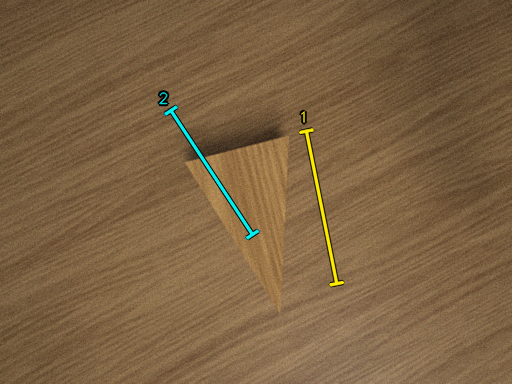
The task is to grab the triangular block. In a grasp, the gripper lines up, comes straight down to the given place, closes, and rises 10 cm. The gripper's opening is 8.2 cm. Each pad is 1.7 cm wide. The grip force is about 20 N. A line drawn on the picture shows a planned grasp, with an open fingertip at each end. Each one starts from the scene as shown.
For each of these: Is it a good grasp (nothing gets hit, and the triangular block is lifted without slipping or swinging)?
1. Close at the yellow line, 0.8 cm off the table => No.
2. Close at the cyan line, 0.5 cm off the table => No.
